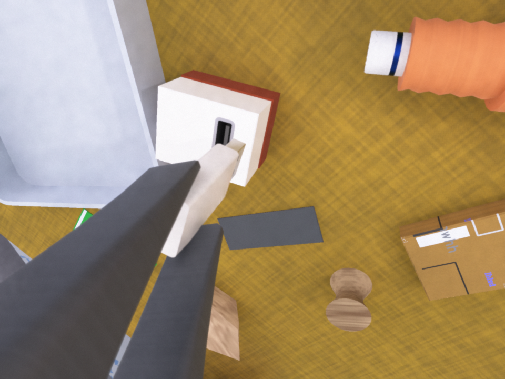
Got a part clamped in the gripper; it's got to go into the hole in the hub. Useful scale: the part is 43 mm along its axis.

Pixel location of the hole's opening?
(222, 138)

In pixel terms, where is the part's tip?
(234, 156)

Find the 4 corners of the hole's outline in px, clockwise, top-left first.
(218, 119), (232, 123), (227, 156), (213, 152)

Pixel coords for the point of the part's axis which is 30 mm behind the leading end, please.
(194, 198)

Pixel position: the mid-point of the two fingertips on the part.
(189, 198)

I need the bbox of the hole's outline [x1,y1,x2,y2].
[213, 119, 232, 156]

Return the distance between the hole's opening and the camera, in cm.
12.6 cm

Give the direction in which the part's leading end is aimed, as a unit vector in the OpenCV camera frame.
[0.29, -0.43, 0.86]

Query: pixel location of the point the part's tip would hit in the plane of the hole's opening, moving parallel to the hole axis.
(245, 144)

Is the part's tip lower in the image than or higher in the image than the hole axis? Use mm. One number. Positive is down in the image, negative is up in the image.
1

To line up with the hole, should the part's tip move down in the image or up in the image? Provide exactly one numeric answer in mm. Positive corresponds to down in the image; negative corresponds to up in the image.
-1

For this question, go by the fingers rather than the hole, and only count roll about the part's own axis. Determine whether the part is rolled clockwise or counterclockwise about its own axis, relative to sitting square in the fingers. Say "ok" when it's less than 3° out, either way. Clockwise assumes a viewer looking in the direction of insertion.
clockwise

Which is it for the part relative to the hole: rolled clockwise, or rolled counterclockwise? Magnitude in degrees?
clockwise, 8°

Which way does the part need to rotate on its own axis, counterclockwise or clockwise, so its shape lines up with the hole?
counterclockwise

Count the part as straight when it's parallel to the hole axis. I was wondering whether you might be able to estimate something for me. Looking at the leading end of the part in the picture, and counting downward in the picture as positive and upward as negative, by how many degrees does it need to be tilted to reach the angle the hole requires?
-2°

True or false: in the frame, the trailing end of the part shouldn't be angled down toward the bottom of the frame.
False

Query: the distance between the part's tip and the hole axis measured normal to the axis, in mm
8 mm
